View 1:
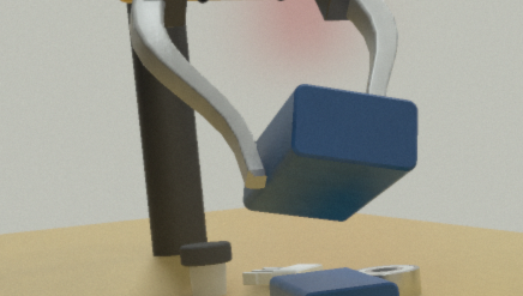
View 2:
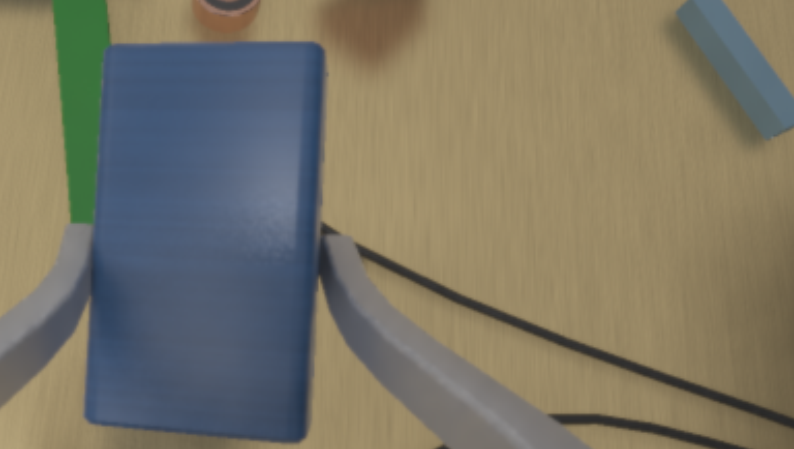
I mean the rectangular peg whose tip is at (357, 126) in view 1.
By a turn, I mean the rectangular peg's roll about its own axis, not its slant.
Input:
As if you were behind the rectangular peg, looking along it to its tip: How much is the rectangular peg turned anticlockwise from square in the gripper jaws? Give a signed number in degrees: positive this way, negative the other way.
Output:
13
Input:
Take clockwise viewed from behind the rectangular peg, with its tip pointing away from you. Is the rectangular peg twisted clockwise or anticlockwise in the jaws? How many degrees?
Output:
Anticlockwise, 13°
